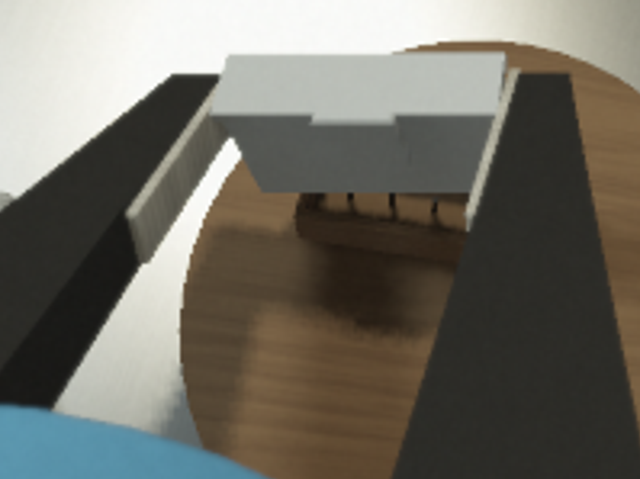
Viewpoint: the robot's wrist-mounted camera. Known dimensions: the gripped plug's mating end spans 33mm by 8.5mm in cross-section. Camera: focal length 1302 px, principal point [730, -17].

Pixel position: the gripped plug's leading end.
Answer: [392, 165]
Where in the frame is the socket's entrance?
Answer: [435, 197]
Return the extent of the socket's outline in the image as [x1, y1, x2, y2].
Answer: [305, 145, 559, 248]
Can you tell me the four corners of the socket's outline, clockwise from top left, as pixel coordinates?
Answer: [321, 145], [559, 185], [548, 248], [305, 209]
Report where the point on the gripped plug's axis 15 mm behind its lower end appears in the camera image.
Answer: [368, 103]
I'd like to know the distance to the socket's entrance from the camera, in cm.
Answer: 19.0 cm
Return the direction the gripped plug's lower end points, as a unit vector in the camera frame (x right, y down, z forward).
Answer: [0.00, 0.62, 0.78]
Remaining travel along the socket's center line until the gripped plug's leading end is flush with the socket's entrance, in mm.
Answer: 9.2 mm
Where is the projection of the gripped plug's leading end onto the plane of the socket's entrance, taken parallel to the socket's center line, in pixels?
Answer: [392, 185]
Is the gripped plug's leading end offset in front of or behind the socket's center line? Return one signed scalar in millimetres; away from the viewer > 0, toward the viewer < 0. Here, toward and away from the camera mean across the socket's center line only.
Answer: +1.6
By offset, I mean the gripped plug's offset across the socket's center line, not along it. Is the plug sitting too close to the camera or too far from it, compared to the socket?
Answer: Too far
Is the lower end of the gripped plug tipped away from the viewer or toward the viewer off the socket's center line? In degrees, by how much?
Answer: Toward, 14°
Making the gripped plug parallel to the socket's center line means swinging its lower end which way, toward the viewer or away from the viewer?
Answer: Away
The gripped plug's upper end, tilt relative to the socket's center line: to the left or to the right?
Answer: Left
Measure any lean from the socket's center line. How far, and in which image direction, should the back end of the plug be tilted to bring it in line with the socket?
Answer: 12° to the right
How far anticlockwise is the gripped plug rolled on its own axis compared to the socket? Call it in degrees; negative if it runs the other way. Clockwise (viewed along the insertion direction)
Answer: +4
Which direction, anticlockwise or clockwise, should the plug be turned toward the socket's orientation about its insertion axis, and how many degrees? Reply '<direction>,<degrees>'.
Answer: clockwise,4
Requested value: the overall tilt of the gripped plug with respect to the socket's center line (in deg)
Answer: 18°
